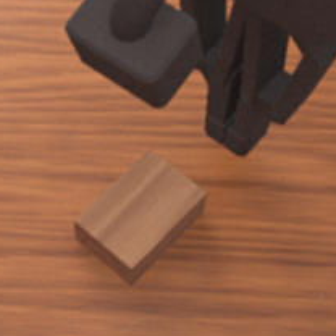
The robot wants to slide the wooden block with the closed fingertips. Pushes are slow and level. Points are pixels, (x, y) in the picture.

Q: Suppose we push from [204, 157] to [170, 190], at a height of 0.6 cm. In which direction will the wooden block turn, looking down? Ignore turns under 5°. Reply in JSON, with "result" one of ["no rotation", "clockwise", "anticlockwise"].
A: {"result": "no rotation"}
